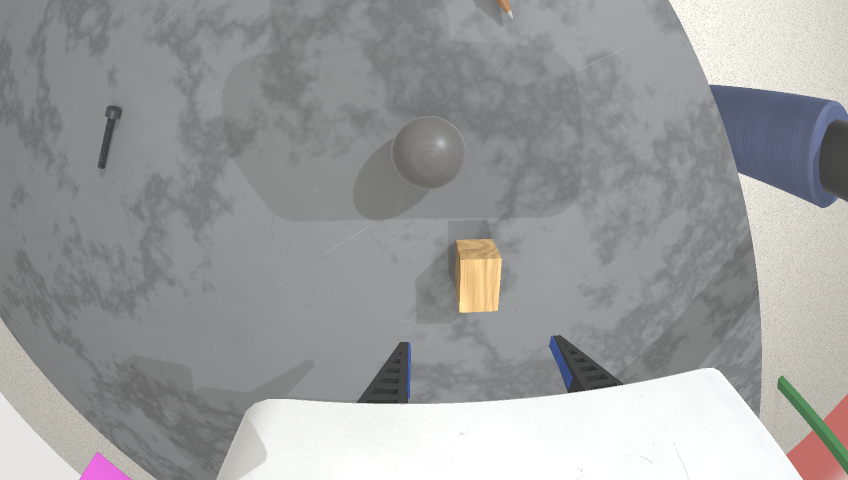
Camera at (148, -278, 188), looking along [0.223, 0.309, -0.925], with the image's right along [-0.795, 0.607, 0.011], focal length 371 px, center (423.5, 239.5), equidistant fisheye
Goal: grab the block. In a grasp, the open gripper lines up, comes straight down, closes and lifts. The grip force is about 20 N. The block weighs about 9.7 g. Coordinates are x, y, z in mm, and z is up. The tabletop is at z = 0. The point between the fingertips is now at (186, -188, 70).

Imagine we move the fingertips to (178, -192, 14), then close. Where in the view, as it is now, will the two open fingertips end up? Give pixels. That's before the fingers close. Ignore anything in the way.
(420, 266) and (528, 264)

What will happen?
It's held firmly, and lifts cleanly.

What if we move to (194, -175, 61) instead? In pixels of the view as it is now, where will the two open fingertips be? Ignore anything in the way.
(413, 359) and (540, 353)

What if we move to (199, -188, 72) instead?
(386, 364) and (525, 359)
